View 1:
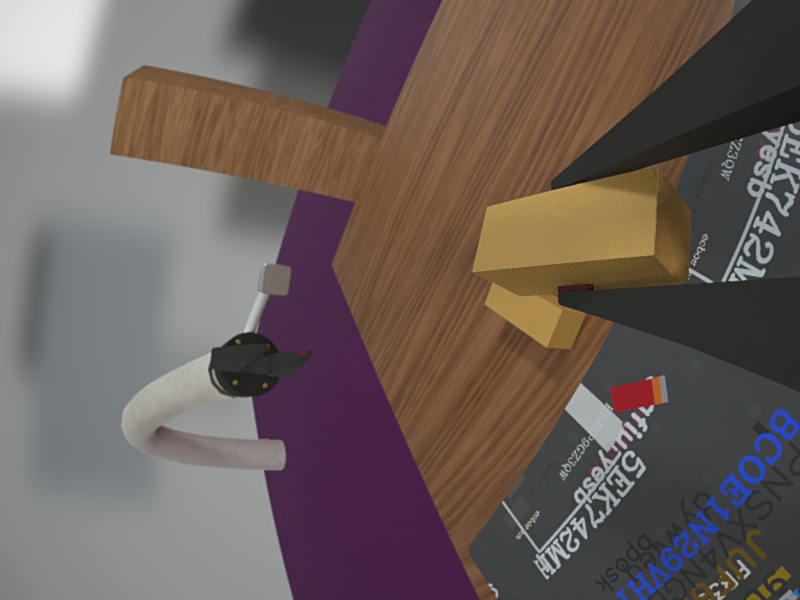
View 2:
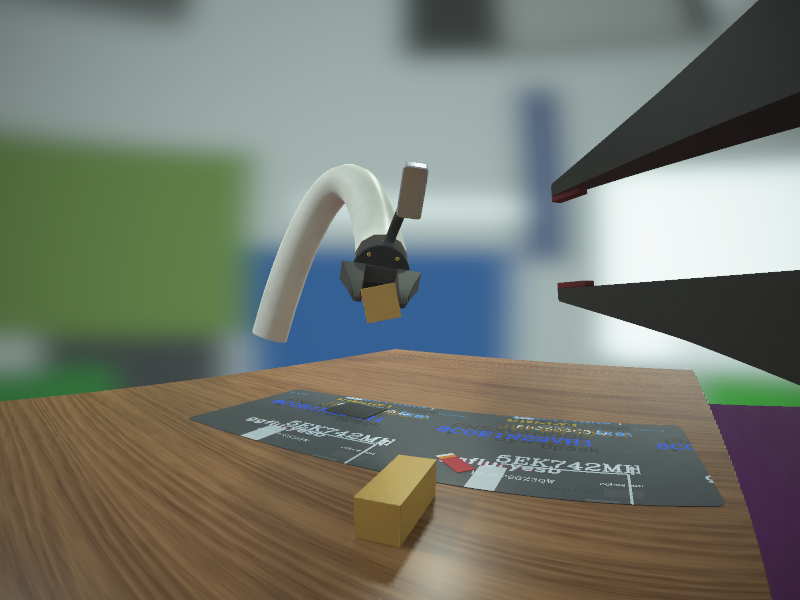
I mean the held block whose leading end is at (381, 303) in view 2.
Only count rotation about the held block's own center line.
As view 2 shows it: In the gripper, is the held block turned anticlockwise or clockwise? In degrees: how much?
20° anticlockwise

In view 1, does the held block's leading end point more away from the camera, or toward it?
away

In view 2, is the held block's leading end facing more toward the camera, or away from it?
toward
